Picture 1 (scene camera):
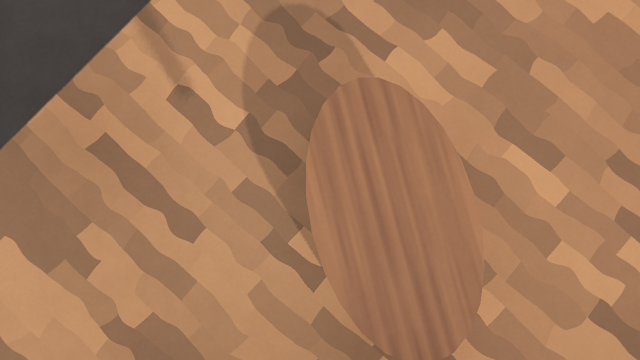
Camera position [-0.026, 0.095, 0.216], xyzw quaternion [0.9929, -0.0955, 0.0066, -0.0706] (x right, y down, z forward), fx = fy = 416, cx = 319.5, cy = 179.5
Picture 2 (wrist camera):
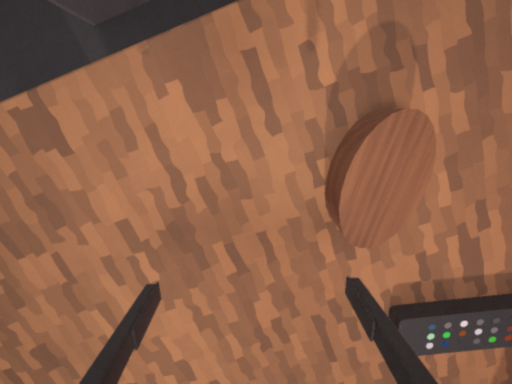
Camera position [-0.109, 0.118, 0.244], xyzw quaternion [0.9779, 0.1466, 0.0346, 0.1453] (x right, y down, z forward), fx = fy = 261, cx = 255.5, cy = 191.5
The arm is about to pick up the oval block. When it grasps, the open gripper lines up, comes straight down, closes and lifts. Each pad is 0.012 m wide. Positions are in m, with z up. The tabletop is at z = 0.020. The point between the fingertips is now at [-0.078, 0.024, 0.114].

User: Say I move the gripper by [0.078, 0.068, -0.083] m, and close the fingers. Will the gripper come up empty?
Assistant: No

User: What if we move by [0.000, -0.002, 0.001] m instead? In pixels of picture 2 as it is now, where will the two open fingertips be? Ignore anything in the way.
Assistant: [159, 294] and [345, 288]

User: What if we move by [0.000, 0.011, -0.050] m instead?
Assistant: [184, 235] and [327, 231]

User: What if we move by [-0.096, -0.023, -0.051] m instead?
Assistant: [49, 241] and [194, 237]
